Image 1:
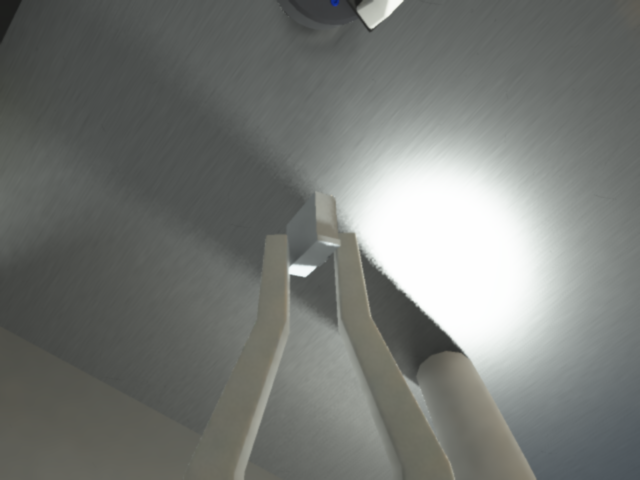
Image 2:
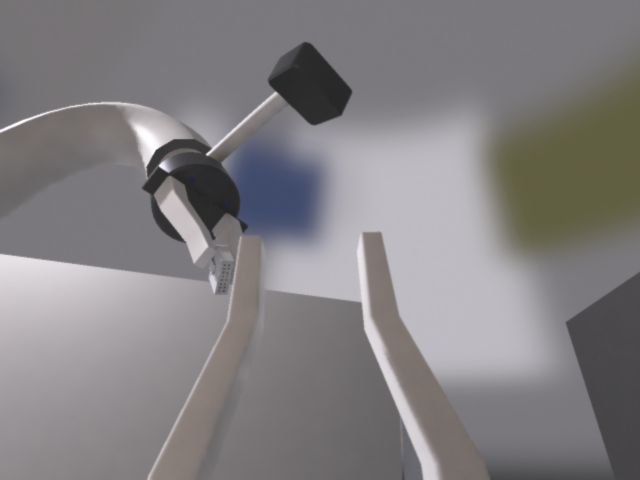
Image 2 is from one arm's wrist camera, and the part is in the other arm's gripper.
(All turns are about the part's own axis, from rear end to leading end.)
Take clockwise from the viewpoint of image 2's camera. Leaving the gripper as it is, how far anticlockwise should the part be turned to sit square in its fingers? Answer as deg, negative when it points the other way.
-28
